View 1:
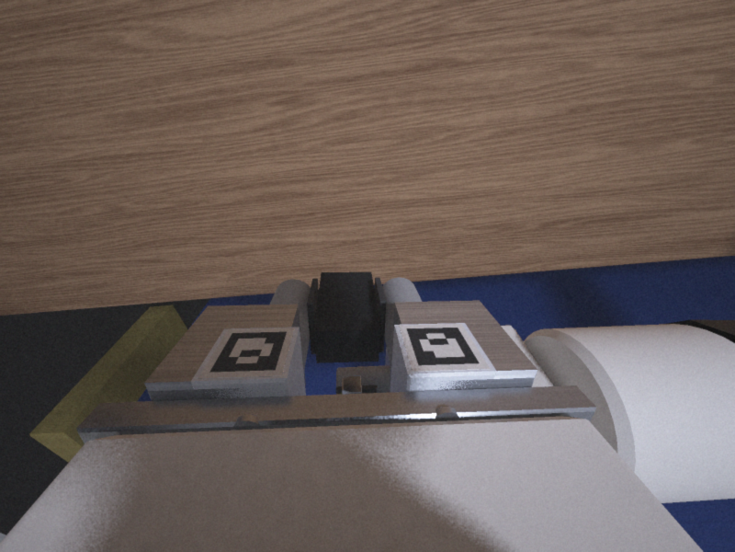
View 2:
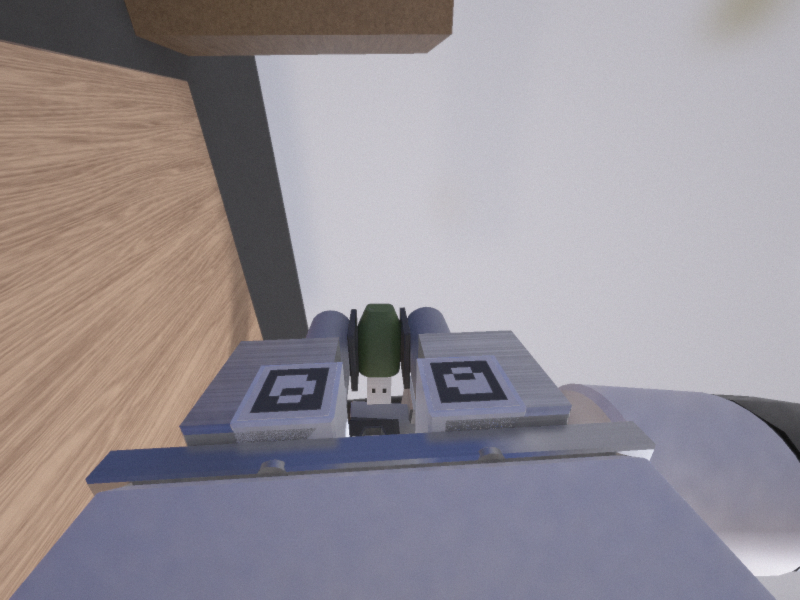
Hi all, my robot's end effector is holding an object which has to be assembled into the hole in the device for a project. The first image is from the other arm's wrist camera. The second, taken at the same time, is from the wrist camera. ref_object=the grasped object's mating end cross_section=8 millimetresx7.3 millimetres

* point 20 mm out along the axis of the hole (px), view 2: (371, 392)
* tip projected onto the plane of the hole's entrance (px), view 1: (351, 349)
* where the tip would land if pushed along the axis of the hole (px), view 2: (379, 438)
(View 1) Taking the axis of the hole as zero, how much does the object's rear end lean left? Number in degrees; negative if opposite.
+2
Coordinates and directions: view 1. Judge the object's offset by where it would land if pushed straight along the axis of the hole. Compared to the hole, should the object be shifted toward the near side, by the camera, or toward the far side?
Toward the far side, 2 mm.
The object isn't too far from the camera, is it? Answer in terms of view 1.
No, it isn't.
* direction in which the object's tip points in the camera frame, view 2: [-0.03, 0.94, 0.35]
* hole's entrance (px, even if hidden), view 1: (347, 344)
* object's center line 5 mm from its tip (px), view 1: (351, 392)
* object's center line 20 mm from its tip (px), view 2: (379, 347)
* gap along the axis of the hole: 19 mm
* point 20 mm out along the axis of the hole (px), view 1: (348, 381)
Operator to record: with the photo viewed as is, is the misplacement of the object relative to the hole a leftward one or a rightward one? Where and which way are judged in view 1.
Rightward
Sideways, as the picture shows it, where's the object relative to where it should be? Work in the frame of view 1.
Too far right
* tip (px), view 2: (378, 397)
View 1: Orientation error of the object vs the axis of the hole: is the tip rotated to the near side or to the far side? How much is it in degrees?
2° to the far side
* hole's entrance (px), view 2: (373, 435)
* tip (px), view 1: (351, 383)
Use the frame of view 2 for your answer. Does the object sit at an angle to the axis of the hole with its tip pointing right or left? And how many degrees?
2° left
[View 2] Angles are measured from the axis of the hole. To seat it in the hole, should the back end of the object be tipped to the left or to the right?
left
